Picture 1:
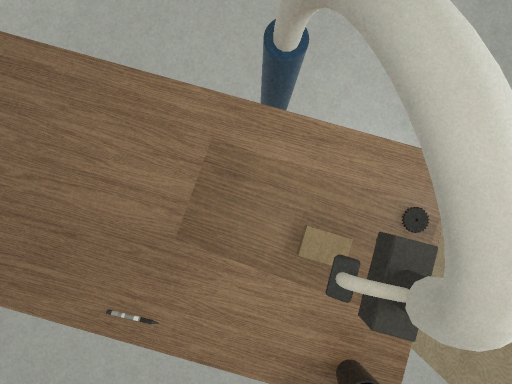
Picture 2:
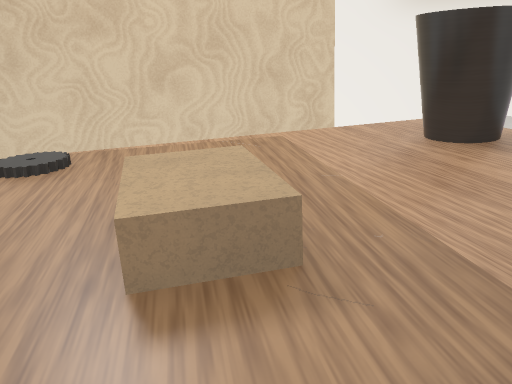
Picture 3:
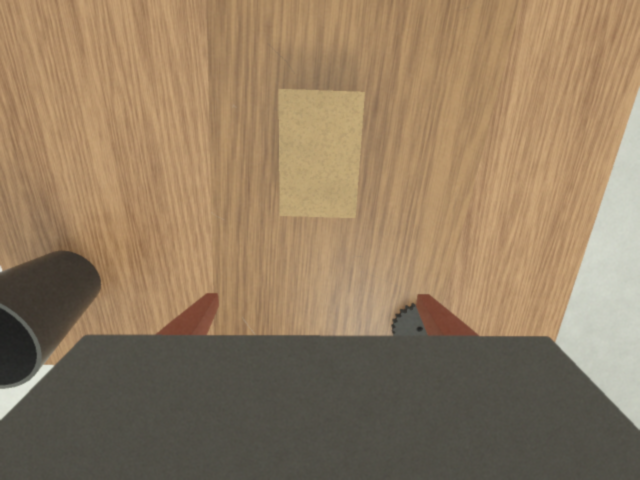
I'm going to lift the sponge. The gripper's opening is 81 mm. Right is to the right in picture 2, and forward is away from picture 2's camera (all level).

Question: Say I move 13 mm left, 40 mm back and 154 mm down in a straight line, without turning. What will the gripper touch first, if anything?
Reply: The sponge
